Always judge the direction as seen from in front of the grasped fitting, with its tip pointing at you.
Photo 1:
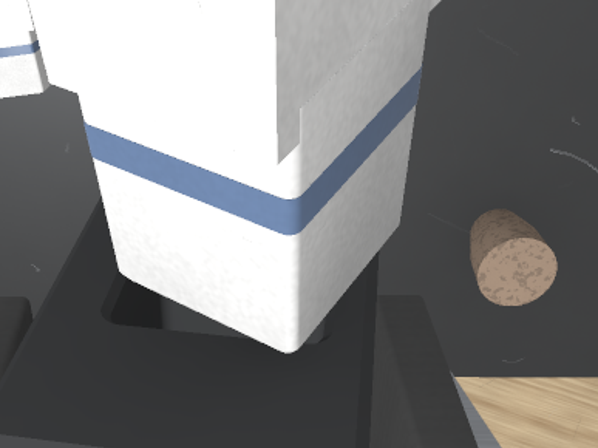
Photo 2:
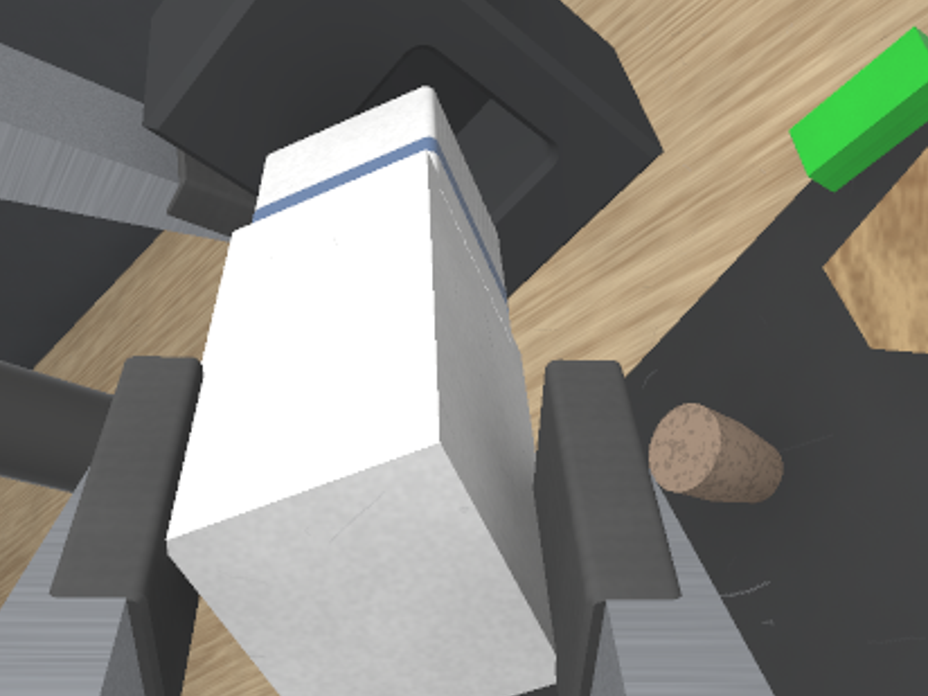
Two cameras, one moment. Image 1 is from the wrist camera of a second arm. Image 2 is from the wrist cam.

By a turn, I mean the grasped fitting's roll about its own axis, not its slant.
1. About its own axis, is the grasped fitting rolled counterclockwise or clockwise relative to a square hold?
clockwise
